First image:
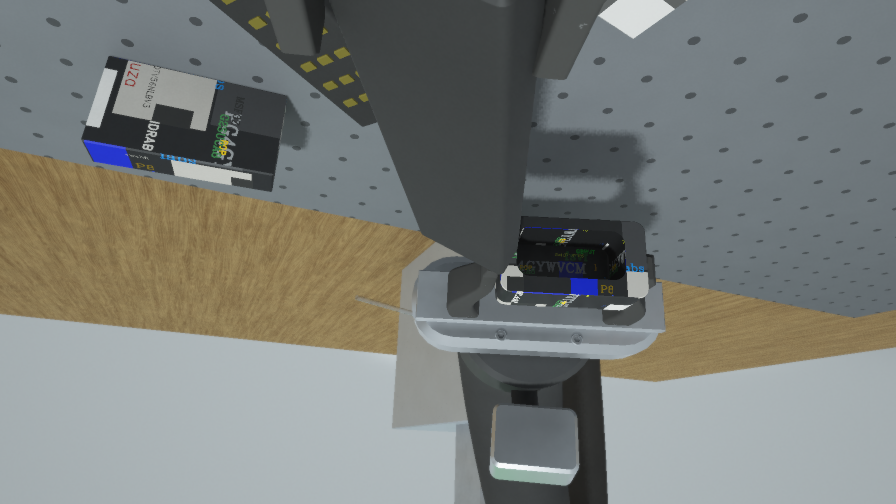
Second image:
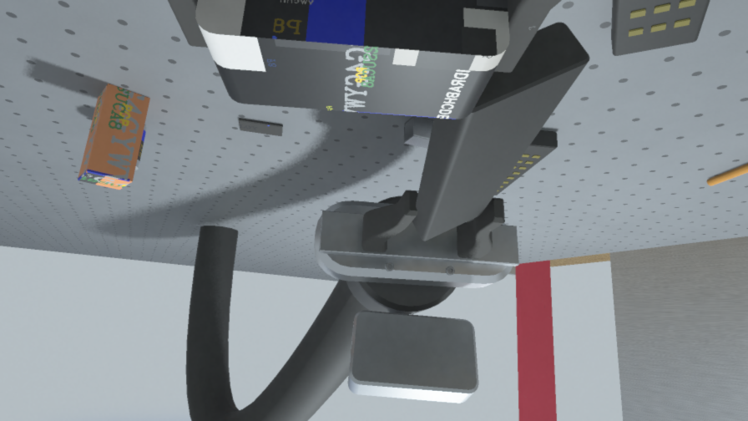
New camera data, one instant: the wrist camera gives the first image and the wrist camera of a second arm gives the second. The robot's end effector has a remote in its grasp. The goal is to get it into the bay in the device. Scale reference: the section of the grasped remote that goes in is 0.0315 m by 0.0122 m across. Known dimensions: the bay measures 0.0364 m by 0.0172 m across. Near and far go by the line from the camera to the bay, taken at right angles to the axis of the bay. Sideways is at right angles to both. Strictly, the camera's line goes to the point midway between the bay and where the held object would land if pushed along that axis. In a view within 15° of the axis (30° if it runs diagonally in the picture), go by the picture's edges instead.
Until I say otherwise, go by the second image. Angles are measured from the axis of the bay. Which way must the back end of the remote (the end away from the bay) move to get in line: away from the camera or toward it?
Toward it
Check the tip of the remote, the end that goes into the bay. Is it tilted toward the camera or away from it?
Toward the camera
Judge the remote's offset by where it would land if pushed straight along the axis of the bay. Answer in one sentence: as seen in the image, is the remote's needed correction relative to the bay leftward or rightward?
Its needed correction is leftward.
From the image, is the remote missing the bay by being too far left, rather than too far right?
No
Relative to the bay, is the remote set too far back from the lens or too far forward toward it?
Too far back from the lens, 12.0 mm.
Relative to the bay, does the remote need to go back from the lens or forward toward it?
Forward toward the lens, 12.0 mm.
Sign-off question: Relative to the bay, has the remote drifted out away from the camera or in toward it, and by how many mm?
Out away from the camera, 12.0 mm
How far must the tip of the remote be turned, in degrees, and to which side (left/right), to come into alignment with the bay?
5 degrees, right
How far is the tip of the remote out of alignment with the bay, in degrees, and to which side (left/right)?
5 degrees, left
